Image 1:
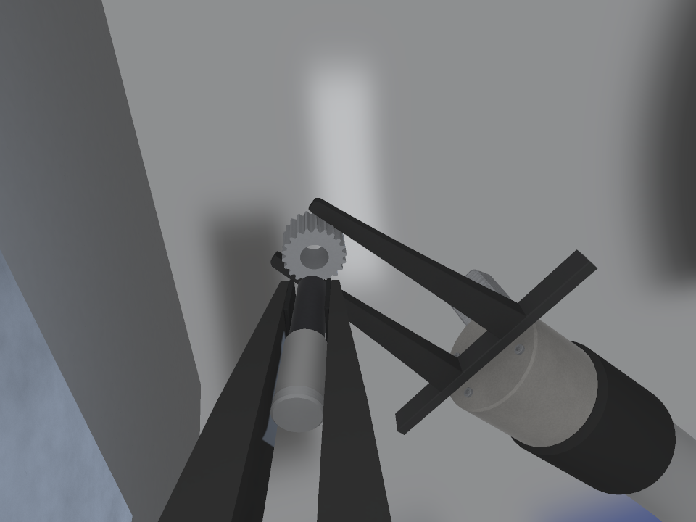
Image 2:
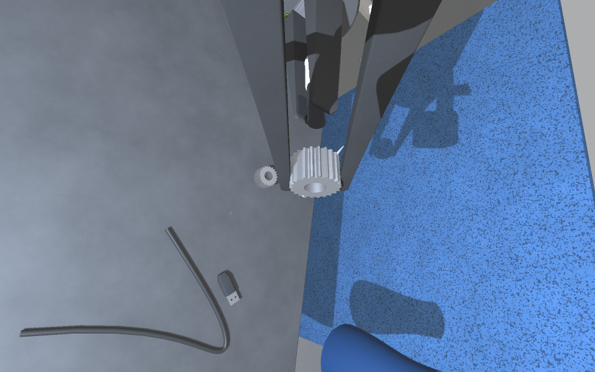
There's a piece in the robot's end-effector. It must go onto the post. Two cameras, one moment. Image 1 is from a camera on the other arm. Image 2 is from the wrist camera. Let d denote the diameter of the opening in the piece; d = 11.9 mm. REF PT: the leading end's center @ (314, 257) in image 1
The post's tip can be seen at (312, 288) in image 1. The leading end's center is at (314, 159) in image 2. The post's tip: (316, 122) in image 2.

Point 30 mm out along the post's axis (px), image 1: (317, 250)
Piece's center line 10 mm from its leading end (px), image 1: (313, 245)
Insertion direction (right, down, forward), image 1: [0.02, 0.50, -0.87]
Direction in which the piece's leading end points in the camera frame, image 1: [0.10, 0.54, -0.84]
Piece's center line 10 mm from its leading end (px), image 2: (314, 175)
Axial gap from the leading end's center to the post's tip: 27 mm
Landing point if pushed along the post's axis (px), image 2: (313, 122)
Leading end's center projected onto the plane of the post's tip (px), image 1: (309, 292)
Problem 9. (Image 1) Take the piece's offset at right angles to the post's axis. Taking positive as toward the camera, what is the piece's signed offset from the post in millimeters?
-2 mm
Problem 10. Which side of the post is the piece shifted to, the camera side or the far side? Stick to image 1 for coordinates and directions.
The far side, 2 mm.
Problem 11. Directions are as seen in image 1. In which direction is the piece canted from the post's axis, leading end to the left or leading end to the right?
Right
